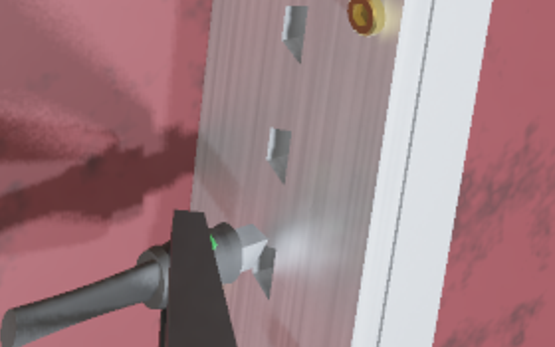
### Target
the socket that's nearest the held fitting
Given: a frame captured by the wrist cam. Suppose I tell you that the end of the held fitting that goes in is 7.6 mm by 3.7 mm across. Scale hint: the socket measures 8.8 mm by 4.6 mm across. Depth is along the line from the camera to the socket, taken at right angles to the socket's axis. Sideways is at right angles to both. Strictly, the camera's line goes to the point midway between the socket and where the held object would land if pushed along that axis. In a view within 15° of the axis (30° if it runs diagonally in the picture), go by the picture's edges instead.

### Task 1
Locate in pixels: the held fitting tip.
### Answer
(254, 242)

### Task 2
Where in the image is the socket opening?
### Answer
(263, 266)

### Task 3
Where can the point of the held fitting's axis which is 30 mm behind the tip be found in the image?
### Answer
(74, 307)

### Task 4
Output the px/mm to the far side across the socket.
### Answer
3.7

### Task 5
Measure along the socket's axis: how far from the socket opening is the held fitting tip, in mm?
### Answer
1.6 mm

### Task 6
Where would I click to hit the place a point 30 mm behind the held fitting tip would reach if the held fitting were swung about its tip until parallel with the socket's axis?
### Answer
(74, 294)

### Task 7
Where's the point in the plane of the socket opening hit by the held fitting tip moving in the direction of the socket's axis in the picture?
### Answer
(263, 240)

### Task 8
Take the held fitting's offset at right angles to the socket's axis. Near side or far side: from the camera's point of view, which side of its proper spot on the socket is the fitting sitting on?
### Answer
Near side

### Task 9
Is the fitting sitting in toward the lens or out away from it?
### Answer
in

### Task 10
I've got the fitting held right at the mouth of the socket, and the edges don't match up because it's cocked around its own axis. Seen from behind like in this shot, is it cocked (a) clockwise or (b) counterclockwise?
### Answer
a

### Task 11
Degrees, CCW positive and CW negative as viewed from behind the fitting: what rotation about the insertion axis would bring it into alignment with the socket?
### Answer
24.3°

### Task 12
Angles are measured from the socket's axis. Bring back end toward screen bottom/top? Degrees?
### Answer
Toward screen top, 2.9°

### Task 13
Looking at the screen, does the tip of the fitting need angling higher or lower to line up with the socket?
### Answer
Lower

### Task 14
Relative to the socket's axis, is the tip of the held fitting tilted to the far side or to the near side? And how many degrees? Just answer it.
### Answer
near side, 2.3 degrees
